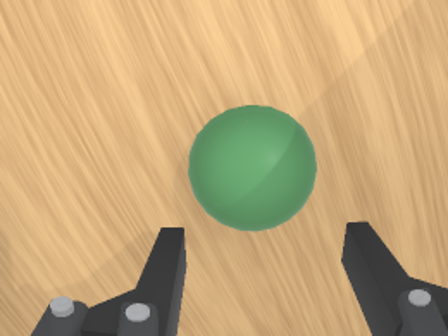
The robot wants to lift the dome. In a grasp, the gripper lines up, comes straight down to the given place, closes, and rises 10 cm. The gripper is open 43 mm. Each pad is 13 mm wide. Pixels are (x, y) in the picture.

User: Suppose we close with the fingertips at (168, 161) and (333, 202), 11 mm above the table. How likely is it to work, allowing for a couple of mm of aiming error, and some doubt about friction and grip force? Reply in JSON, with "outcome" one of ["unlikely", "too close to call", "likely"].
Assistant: {"outcome": "too close to call"}
